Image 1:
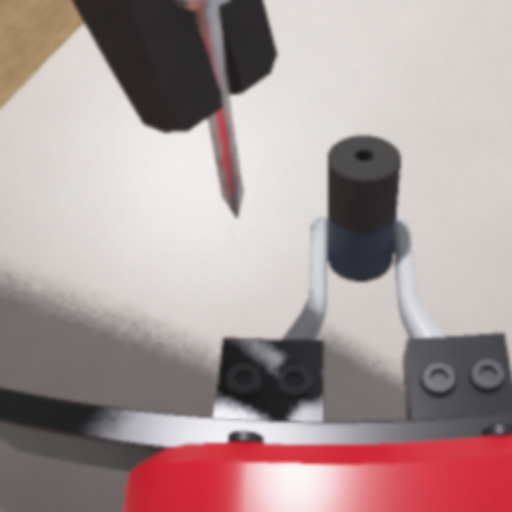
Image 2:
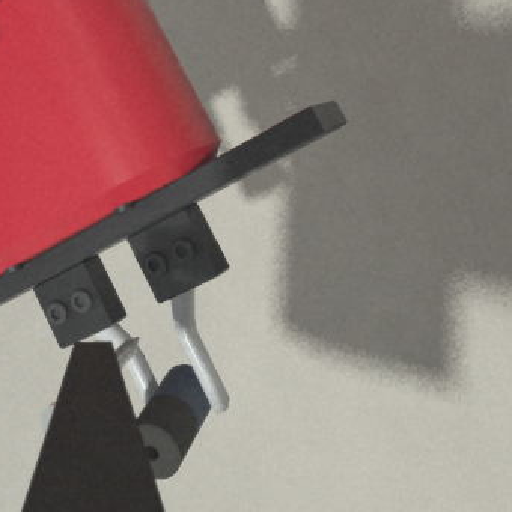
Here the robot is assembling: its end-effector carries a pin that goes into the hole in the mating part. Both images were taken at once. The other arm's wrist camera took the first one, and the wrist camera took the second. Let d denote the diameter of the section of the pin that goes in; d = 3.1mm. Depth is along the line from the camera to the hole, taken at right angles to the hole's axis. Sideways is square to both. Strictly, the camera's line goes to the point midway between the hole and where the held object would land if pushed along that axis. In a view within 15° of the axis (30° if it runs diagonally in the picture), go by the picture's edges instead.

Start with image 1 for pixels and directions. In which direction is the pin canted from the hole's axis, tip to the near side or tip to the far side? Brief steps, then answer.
If it were straight, the pin would be seen about 47° from end-on
It's seen about 45° from end-on
Its rear end leans 47 - 45 = 2° to the near side, so its tip points to the far side
So: Far side

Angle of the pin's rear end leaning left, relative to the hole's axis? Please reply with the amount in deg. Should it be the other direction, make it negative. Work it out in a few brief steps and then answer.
Tip at [236, 218]
30 mm back along its center line: [205, 14]
If it were straight, that would be at [214, 8]
The difference has a component of 8.2 px left
At about 9.36 px/mm, that's 8.2 / 9.36 = 0.9 mm
Its rear end leans asin(0.9 / 30) = 2° that way, so its tip points right
So: 2

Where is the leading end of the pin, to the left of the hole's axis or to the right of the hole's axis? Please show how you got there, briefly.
Tip at [236, 218], hole at [364, 155]
Gap along the axis ≈ 9.2 mm
Pushed straight in, it lands at [243, 264]
Its miss has a component of 123.8 px left
Scale that way ≈ 6.47 px/mm
Offset = 123.8 / 6.47 = 19.1 mm
So: Left

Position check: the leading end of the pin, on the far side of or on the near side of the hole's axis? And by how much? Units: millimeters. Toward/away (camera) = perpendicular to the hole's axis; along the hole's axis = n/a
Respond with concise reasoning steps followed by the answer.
Image 1: tip at [236, 218], hole at [364, 155]
Image 2: tip at [138, 337], hole at [151, 453]
Let g be the gap along the axis, d the offset away from image 1's camera, and s the offset to the right in image 1
s ≈ -19.1 mm
In image 1 it looks -9.1 mm out along the axis: 0.79 g + 0.61 d + 0.07 s = -9.1
In image 2 it looks -13.1 mm across the axis (right is positive): 0.89 d - 0.46 s = -13.1
Solving: g = 9.2 mm, d = -24.6 mm
So: Near side, 24.6 mm
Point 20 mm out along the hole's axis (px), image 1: [367, 52]
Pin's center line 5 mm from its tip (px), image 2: [128, 348]
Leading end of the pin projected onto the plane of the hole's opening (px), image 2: [154, 316]
